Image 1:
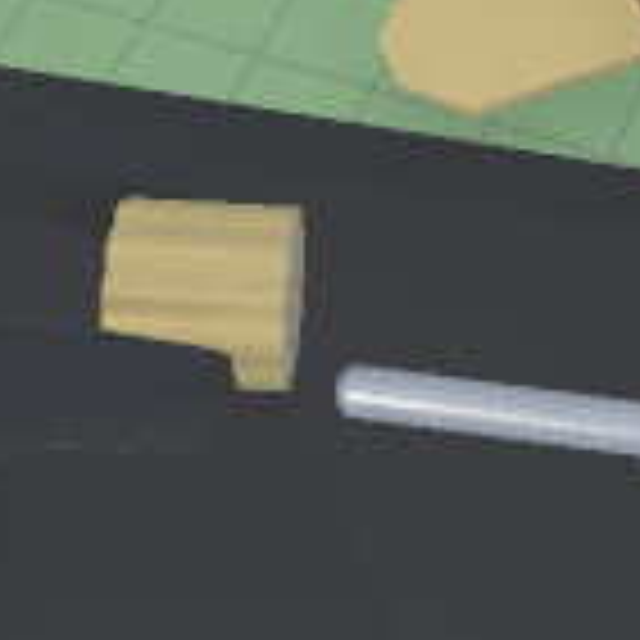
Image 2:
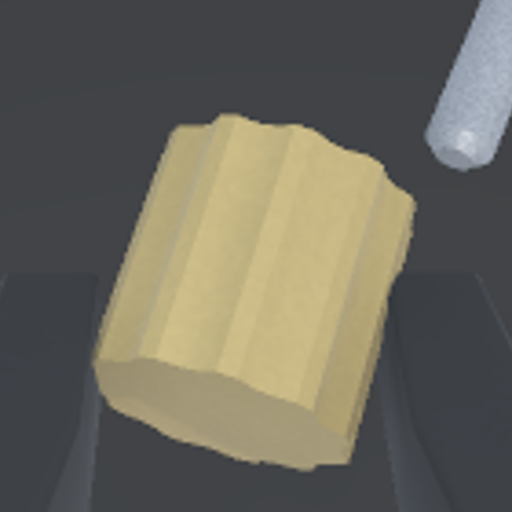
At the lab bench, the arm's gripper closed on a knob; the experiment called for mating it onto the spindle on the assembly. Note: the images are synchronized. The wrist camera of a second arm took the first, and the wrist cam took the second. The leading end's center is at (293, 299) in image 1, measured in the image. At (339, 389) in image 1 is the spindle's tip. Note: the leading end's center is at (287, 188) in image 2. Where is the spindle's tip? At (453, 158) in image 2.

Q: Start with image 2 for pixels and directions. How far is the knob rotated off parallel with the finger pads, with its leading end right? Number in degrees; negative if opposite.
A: +17
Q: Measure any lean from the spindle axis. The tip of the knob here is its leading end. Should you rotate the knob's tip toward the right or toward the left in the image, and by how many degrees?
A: Toward the right, 6°
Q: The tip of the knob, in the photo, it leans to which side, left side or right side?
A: left
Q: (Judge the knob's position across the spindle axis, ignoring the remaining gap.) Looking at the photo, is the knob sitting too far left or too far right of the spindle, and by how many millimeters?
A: Too far left, 11.5 mm
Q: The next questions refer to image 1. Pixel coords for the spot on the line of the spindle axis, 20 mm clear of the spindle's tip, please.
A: (166, 366)
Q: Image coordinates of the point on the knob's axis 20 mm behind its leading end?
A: (122, 289)
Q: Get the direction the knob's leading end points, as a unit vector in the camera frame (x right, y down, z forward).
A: [1.00, 0.06, 0.02]
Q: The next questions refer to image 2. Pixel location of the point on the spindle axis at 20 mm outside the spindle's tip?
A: (365, 372)
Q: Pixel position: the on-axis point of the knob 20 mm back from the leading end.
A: (217, 412)
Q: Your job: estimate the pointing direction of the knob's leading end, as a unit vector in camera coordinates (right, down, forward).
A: [0.29, -0.89, 0.36]
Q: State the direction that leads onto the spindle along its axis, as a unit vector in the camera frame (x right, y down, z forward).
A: [0.40, -0.86, 0.31]
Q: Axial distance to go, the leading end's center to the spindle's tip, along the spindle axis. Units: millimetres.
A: 7.8 mm
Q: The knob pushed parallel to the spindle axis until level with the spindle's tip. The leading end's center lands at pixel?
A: (323, 110)
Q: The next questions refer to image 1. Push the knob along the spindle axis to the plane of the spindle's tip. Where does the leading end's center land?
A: (359, 308)
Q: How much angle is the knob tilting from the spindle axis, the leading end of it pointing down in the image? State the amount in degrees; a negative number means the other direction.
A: -4
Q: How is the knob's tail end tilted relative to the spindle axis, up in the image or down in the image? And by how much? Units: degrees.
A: down, 4°
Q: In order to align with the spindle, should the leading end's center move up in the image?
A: no
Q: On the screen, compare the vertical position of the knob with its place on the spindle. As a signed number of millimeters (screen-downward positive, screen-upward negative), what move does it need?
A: +9.5 mm
